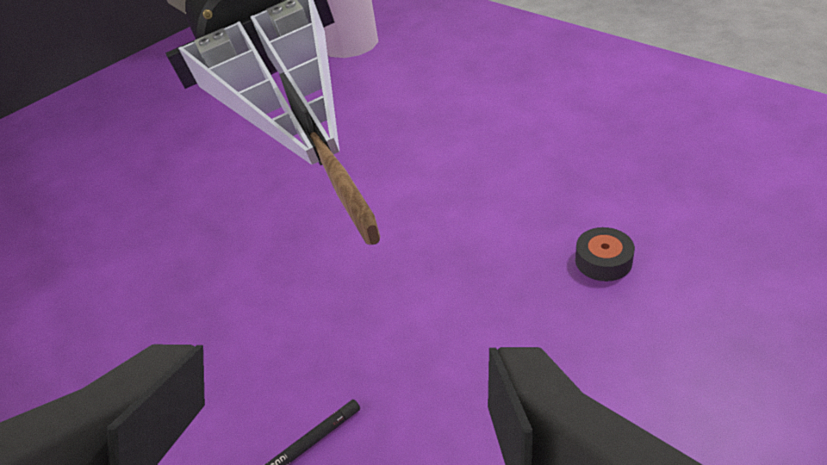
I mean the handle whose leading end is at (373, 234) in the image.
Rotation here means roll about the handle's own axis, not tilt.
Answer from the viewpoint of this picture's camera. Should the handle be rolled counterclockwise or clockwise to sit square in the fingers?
Counterclockwise
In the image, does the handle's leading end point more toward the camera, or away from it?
Toward
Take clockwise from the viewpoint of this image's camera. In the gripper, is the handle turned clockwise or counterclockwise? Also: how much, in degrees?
Clockwise, 4 degrees
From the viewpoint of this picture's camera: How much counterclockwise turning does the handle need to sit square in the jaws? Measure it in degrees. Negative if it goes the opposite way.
4
